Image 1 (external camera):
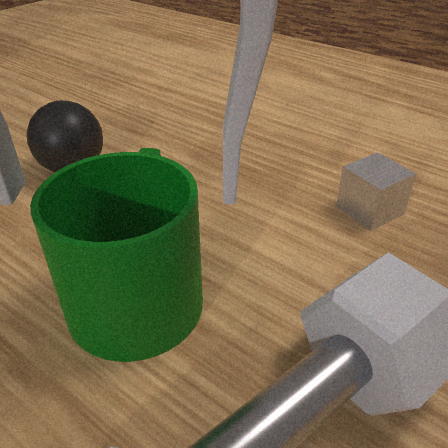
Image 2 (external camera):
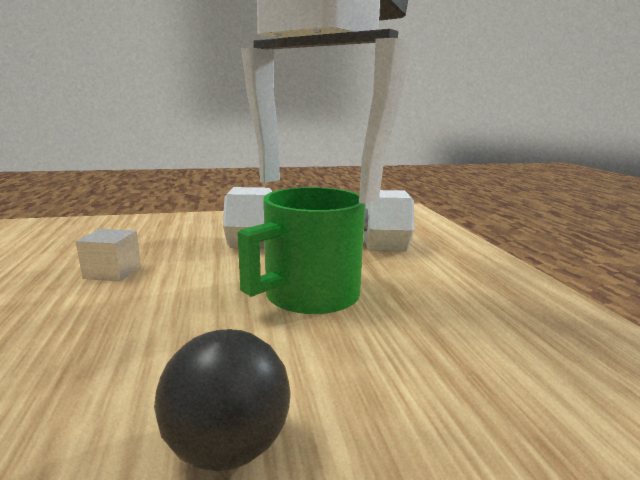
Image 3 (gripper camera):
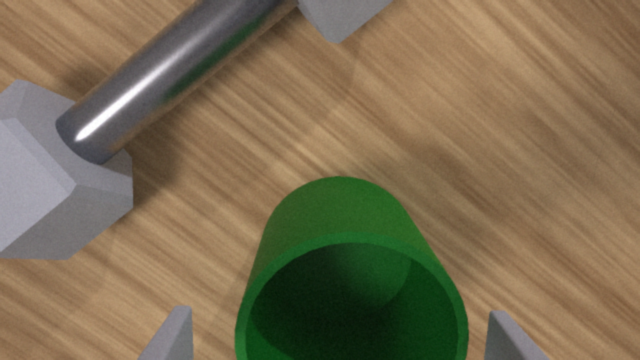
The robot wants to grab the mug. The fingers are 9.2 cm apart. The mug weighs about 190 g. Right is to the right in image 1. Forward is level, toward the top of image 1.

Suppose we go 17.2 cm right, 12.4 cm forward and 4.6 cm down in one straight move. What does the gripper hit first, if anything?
The mug
